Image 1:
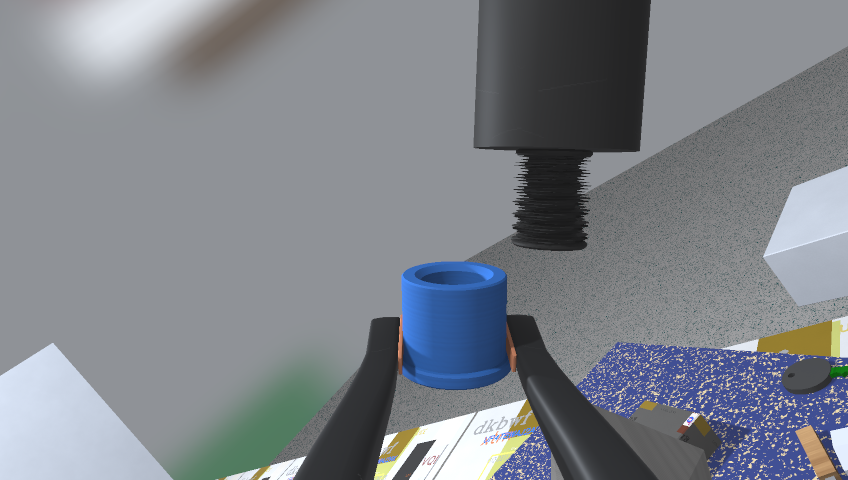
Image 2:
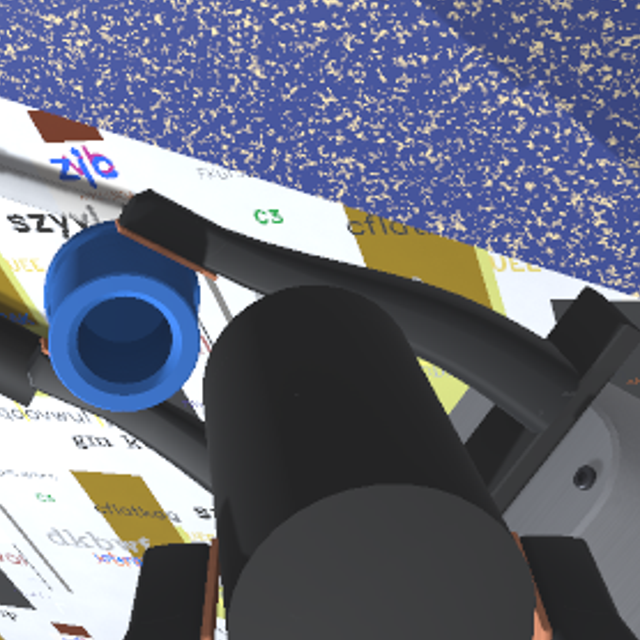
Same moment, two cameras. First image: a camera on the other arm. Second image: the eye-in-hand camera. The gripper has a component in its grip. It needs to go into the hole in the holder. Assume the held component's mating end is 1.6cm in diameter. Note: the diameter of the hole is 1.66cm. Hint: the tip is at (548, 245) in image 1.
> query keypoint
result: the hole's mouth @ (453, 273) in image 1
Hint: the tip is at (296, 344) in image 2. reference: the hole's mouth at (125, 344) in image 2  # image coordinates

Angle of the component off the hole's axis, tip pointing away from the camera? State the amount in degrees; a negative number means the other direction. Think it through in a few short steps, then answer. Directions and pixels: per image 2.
Tip at (296, 344)
50 mm back along its center line: (336, 474)
If it were straight, that would be at (350, 499)
The difference has a component of 26.6 px towards the camera
At about 6.58 px/mm, that's 26.6 / 6.58 = 4.0 mm
Its rear end leans asin(4.0 / 50) = 5° that way, so its tip points away from the camera
Answer: 5
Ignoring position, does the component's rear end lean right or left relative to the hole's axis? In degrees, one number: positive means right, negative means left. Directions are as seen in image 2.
-1
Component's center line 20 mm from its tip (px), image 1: (554, 148)
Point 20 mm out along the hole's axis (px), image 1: (453, 193)
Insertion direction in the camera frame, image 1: [0.02, 0.98, 0.21]
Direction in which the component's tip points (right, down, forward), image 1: [-0.03, 0.99, 0.13]
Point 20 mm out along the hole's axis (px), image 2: (127, 395)
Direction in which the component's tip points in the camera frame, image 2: [-0.08, -0.35, 0.94]
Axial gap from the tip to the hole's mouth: 11.6 mm
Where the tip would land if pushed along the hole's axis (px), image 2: (287, 317)
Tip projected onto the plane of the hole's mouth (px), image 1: (547, 299)
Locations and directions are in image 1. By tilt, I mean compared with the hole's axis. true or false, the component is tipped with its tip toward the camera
true
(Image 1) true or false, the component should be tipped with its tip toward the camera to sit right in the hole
false
